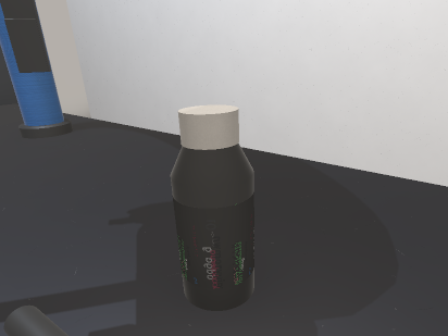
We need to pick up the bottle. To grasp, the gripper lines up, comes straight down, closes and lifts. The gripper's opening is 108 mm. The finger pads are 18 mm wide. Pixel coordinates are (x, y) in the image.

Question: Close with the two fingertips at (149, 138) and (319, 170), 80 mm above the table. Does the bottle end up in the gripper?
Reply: Yes.
